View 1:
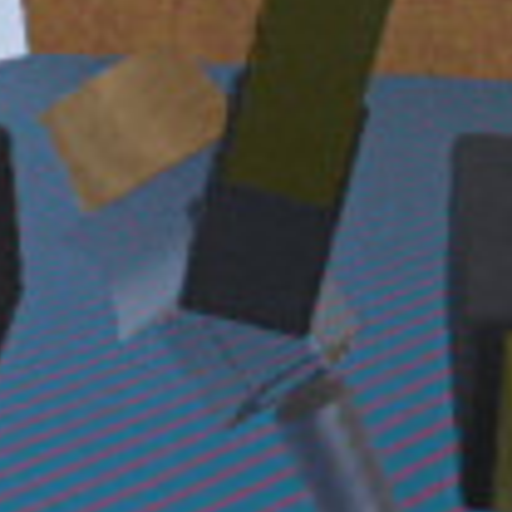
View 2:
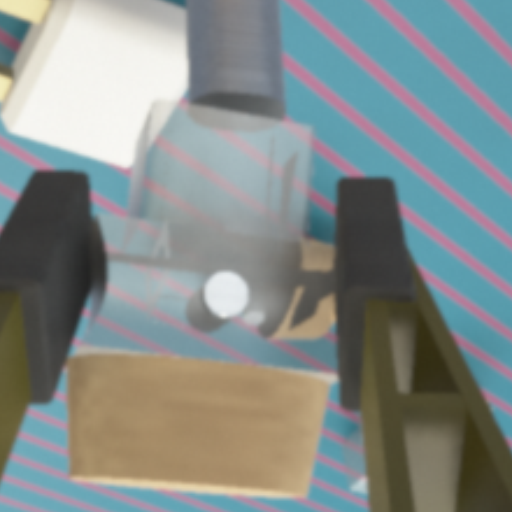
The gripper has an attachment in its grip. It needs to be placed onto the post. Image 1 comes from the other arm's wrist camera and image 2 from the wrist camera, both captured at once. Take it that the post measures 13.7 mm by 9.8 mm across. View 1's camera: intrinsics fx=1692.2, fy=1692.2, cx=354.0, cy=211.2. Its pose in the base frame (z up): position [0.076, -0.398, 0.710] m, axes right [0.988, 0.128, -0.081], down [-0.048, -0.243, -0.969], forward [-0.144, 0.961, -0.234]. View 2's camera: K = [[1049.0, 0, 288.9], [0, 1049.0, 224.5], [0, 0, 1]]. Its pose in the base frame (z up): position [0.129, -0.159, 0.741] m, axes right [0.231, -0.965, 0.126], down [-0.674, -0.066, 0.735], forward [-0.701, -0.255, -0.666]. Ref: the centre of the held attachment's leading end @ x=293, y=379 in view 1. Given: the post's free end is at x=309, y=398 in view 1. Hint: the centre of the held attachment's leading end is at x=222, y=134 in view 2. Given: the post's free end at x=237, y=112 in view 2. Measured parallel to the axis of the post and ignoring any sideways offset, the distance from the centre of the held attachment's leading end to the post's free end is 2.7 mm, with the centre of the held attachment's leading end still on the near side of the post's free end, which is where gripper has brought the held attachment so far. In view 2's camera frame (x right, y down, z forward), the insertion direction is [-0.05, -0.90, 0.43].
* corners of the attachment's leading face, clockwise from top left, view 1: x=257, y=386, x=363, y=327, x=333, y=371, x=217, y=435
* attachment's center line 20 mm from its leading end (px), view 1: x=216, y=252
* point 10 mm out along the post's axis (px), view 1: x=281, y=331
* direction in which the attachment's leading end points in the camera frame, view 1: [0.51, 0.86, 0.07]
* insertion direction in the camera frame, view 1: [0.36, 0.91, 0.18]
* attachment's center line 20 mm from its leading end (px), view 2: x=209, y=275
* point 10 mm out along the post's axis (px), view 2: x=239, y=176
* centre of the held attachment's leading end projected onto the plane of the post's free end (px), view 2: x=221, y=117
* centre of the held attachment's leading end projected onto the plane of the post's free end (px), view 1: x=300, y=397
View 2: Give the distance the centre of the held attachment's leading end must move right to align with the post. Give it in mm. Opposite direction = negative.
2.1
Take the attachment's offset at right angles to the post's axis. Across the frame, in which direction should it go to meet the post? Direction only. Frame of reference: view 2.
right
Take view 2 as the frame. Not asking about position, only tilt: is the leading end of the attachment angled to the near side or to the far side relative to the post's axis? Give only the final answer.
near side
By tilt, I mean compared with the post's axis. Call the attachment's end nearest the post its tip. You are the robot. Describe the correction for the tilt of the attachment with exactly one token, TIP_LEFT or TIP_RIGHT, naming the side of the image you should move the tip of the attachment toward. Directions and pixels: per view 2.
TIP_LEFT
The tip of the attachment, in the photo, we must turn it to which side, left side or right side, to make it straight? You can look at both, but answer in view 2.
left
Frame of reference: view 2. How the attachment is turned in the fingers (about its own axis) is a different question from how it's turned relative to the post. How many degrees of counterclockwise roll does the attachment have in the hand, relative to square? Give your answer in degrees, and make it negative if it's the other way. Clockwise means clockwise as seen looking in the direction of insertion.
-16
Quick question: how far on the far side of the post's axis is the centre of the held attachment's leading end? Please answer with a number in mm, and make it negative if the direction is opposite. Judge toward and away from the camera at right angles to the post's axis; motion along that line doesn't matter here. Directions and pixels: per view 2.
1.1
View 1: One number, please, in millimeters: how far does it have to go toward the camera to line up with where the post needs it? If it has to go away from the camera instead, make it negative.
+2.1 mm
